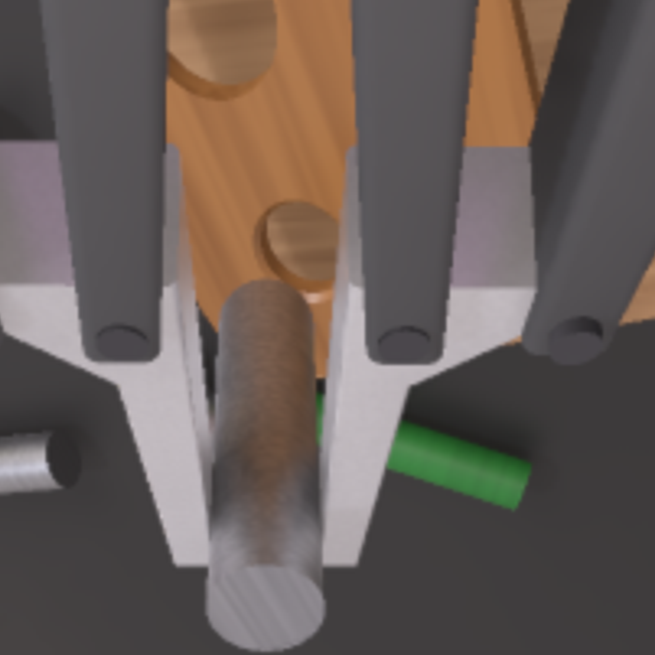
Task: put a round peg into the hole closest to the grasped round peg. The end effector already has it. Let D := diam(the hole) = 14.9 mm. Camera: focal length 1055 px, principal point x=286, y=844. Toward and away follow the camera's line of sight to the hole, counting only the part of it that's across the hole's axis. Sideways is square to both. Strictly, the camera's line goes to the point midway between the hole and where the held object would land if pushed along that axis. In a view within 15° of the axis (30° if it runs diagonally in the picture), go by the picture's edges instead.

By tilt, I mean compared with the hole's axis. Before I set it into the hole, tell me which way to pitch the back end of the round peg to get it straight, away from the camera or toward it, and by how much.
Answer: Away from the camera by 14°

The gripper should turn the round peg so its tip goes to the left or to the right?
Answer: So the tip goes to the right.
